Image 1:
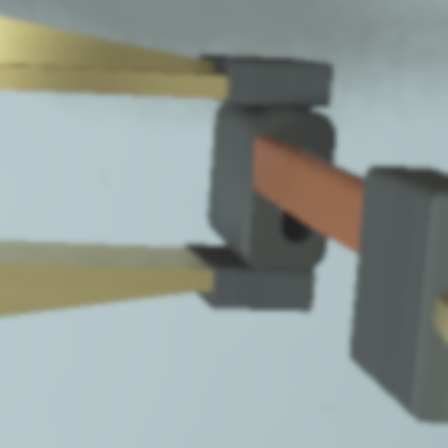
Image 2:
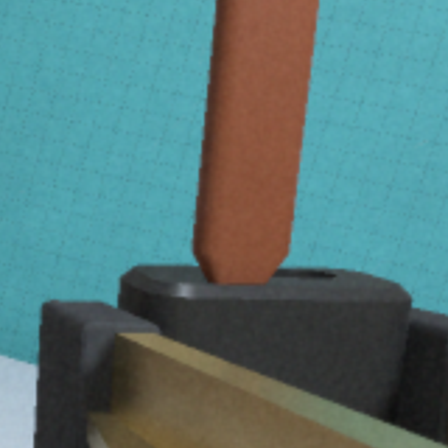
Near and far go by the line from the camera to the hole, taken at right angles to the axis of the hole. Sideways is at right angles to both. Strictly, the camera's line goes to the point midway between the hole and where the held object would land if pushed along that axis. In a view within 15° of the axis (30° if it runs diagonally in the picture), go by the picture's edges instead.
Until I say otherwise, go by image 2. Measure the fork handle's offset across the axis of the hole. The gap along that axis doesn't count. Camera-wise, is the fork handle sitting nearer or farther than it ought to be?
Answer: nearer
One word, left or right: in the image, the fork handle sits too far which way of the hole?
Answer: left
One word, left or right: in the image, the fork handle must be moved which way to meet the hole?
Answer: right
